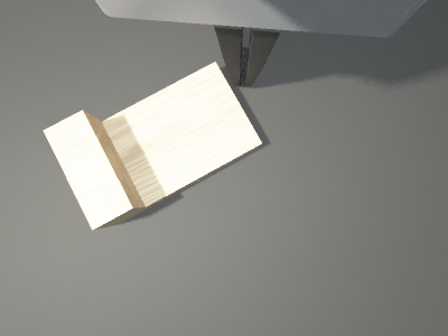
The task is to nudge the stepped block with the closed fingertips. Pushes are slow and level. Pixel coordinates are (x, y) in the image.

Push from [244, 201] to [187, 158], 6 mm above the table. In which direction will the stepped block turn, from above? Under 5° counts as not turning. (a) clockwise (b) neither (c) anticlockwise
c
